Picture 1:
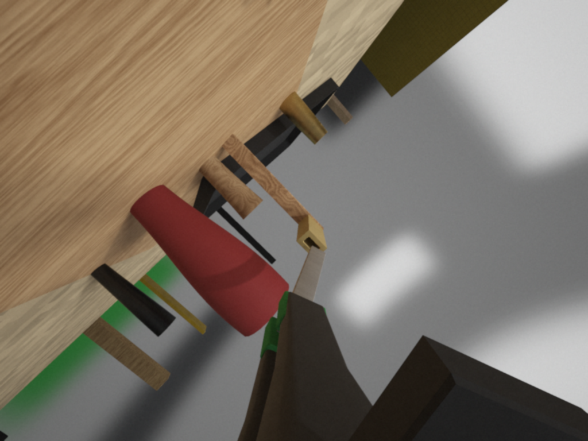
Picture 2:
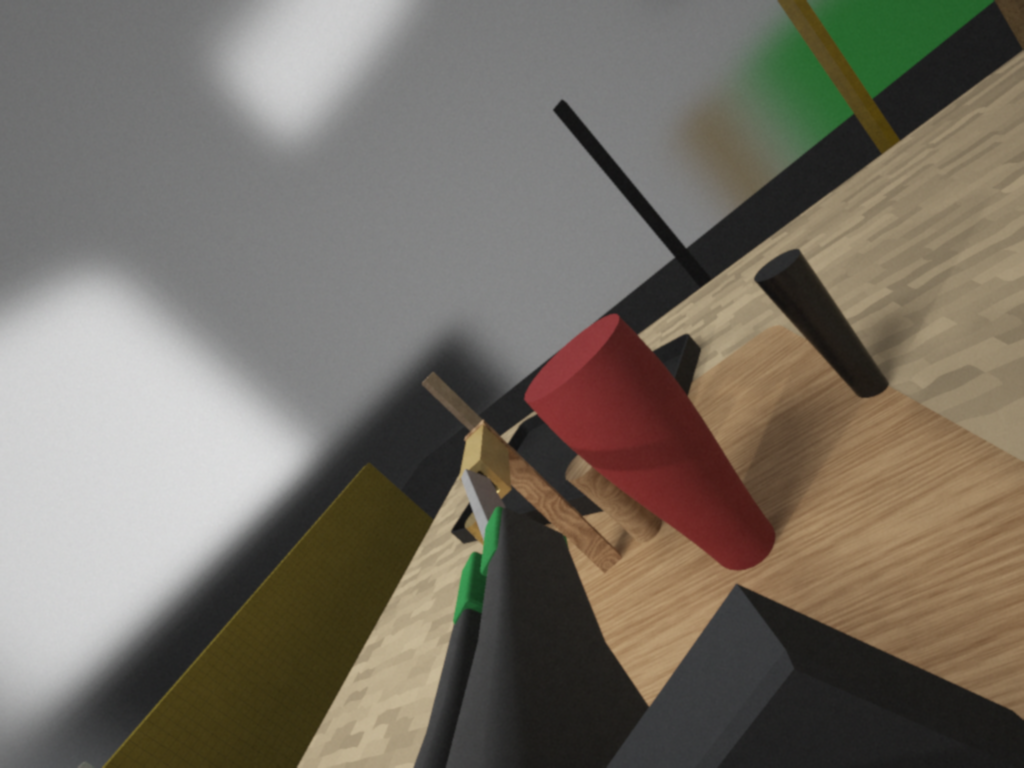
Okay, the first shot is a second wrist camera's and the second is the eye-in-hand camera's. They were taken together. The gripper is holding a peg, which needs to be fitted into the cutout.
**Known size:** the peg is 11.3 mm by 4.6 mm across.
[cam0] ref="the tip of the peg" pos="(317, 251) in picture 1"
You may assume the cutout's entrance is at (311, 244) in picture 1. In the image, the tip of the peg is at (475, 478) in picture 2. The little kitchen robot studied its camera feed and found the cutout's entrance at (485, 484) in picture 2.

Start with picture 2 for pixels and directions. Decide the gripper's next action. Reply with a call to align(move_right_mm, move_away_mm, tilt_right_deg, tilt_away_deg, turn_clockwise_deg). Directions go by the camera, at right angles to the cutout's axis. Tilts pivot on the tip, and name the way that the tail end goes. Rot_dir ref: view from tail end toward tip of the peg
align(4.5, 3.6, -10, 6, 20)
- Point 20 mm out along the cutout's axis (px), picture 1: (312, 255)
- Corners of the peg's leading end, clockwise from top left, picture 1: (312, 245), (326, 252), (323, 257), (309, 250)
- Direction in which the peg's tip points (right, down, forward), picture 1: [0.23, -0.33, 0.91]
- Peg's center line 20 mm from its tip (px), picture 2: (483, 494)
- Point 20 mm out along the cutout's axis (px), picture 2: (484, 506)
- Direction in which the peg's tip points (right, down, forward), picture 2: [-0.23, -0.11, 0.97]
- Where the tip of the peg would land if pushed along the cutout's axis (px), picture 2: (475, 475)
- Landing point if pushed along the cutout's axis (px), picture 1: (317, 250)
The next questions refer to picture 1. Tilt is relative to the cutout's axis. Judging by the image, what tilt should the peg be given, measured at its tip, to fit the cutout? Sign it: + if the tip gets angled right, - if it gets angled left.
-11°
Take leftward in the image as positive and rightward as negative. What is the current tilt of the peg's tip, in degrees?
-11°
